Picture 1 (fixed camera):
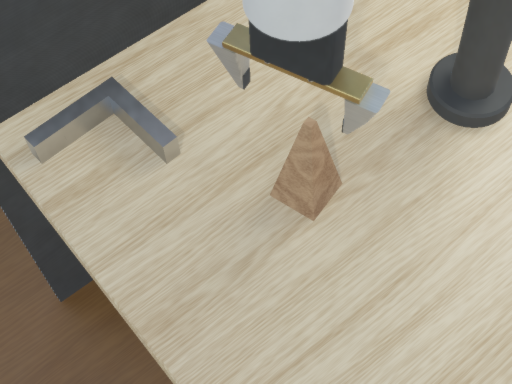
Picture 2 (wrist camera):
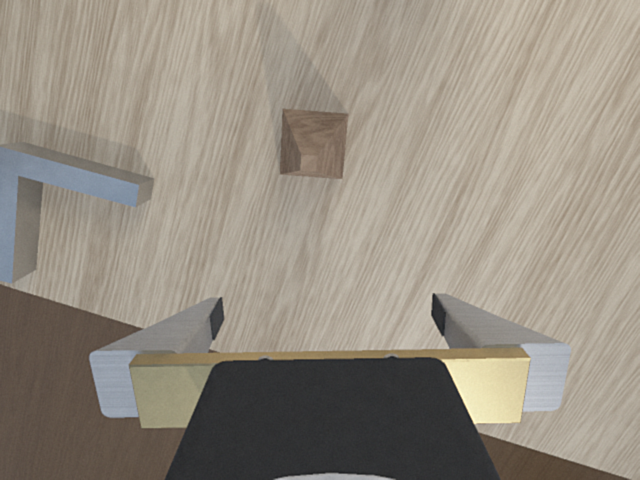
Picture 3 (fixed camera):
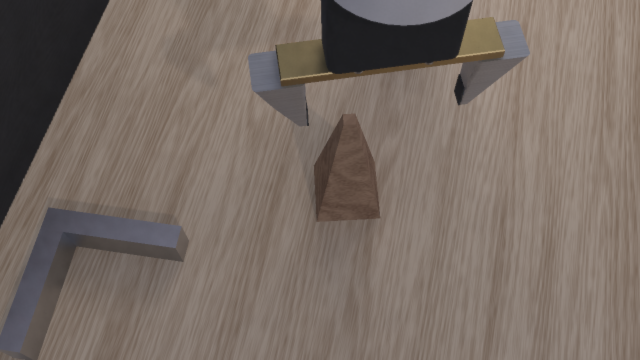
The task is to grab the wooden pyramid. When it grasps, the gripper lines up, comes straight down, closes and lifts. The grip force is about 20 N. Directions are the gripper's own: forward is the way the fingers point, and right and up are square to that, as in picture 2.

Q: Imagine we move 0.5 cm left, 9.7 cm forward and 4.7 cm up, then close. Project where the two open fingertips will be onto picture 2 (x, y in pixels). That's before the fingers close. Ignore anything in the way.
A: (245, 159) and (386, 155)

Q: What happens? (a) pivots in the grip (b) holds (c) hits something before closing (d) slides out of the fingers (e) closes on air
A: b

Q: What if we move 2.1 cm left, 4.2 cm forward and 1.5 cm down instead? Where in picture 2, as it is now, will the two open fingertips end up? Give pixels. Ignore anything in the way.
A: (205, 297) and (368, 294)

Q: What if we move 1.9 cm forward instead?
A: (234, 288) and (421, 284)

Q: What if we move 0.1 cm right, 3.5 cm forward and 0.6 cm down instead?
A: (243, 284) and (414, 281)

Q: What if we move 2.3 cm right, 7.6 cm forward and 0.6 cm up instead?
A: (293, 234) and (439, 231)

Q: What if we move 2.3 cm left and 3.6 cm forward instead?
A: (194, 274) and (365, 271)

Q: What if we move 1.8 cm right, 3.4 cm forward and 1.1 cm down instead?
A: (278, 294) and (449, 291)

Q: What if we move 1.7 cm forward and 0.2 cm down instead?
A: (233, 294) and (421, 291)

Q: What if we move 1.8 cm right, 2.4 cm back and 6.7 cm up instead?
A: (243, 140) and (528, 133)
